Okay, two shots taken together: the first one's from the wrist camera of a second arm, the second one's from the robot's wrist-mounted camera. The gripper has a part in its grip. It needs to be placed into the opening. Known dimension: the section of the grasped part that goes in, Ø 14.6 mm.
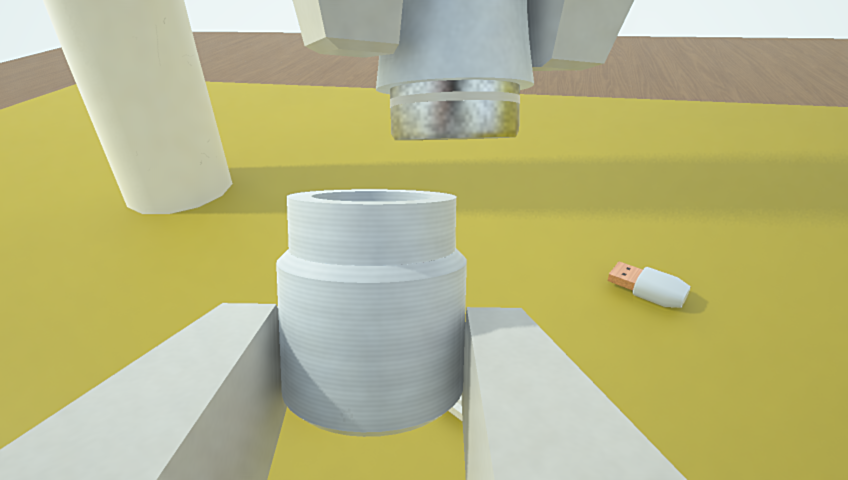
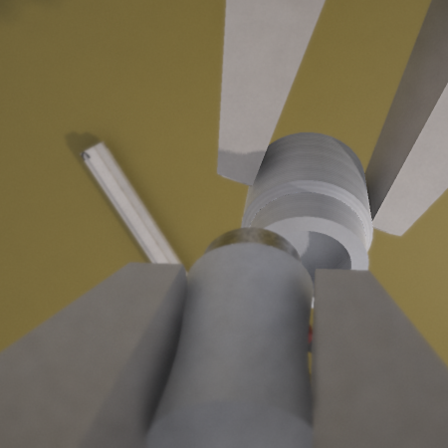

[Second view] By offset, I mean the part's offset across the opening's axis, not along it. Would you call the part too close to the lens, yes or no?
Yes
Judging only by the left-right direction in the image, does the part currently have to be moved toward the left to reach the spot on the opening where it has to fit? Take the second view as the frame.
No
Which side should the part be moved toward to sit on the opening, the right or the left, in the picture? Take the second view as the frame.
right
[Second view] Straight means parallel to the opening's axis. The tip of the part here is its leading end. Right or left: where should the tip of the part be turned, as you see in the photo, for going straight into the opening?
right
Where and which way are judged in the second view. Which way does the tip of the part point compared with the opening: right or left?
Left
